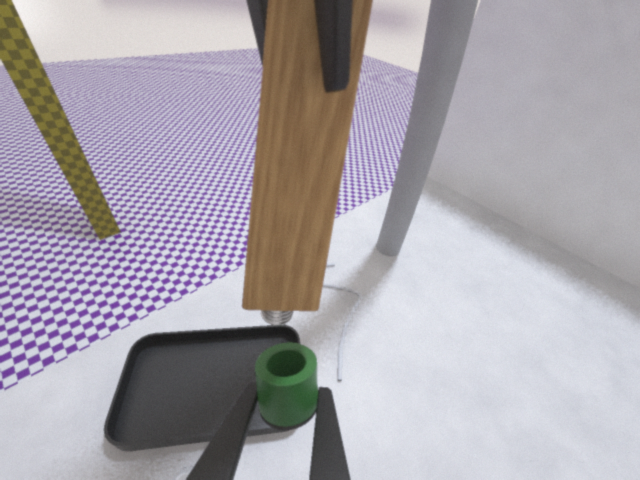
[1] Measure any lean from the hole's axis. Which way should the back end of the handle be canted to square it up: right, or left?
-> It should be canted left.
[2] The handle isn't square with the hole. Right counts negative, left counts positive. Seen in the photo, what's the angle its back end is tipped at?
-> -8°
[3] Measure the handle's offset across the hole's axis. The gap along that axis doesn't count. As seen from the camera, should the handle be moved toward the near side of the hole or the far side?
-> near
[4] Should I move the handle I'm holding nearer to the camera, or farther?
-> I should move it nearer.
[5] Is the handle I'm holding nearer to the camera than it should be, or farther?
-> It's farther than it should be.
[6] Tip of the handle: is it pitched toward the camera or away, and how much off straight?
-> Away, 19°
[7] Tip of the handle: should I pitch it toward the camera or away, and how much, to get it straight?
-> Toward, 19°
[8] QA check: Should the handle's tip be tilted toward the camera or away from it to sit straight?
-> The tip should be tilted 19° toward the camera.
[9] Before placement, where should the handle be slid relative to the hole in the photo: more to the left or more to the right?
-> It should be slid more to the right.
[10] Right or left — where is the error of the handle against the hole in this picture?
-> Left
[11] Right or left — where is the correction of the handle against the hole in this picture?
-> Right
